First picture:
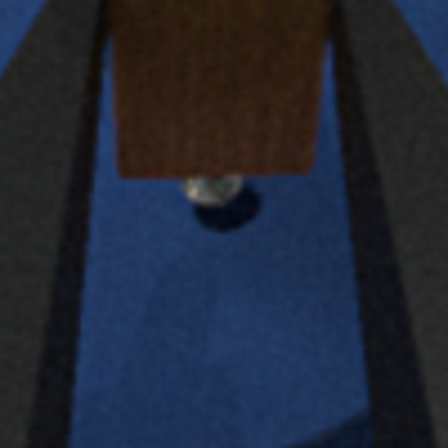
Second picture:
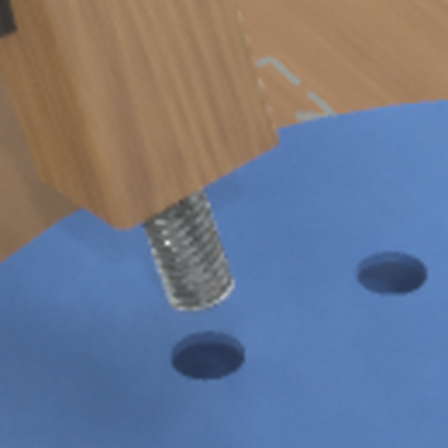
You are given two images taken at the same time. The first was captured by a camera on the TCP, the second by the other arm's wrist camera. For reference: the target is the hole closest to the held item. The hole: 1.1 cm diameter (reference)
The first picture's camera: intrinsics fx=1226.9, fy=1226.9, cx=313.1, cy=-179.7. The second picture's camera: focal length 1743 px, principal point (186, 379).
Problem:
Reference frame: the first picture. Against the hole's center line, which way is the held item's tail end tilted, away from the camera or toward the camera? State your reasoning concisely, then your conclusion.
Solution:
Leading end at (211, 176)
30 mm back along its center line: (215, 60)
If it were straight, that would be at (182, 27)
The difference has a component of 33.4 px toward the camera
At about 5.03 px/mm, that's 33.4 / 5.03 = 6.6 mm
Its tail end leans asin(6.6 / 30) = 13° that way, so its leading end points away from the camera
So: Toward
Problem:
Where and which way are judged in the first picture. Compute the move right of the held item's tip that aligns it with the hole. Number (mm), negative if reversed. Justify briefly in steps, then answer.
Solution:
Leading end at (211, 176), hole at (227, 203)
Gap along the axis ≈ 9.2 mm
Pushed straight in, it lands at (219, 217)
Its miss has a component of 9.8 px left
Scale that way ≈ 6.51 px/mm
Offset = 9.8 / 6.51 = 1.5 mm
So: +1.5
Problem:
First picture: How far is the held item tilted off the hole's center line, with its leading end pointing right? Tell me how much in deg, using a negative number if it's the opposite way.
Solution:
-7
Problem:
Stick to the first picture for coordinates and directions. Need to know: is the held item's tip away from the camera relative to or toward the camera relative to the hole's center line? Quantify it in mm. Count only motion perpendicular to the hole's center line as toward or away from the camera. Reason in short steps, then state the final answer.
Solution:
The first picture: leading end at (211, 176), hole at (227, 203)
The second picture: leading end at (202, 293), hole at (207, 355)
Let g be the gap along the axis, d the offset away from the first picture's camera, and s the offset to the right in the first picture
s ≈ -1.5 mm
In the first picture it looks 4.2 mm out along the axis: 0.65 g + 0.76 d = 4.2
In the second picture it looks 8.8 mm out along the axis: 0.77 g - 0.5 d - 0.4 s = 8.8
Solving: g = 9.2 mm, d = -2.3 mm
So: 2.3 mm toward
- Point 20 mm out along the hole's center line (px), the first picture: (209, 112)
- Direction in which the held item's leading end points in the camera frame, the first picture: [-0.07, 0.72, 0.69]
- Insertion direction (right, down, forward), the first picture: [0.09, 0.84, 0.54]
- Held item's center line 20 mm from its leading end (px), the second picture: (161, 174)
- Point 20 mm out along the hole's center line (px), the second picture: (201, 244)
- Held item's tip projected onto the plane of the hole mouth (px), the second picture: (205, 343)
